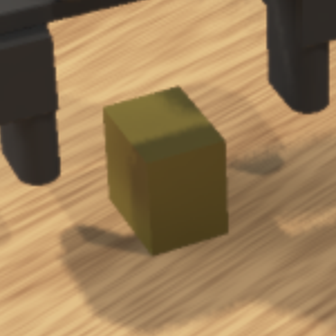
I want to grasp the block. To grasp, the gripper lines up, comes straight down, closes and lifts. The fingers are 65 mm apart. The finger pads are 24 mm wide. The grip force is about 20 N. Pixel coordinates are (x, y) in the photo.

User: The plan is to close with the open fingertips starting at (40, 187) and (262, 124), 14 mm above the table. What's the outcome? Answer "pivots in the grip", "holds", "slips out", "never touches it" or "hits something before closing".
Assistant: holds
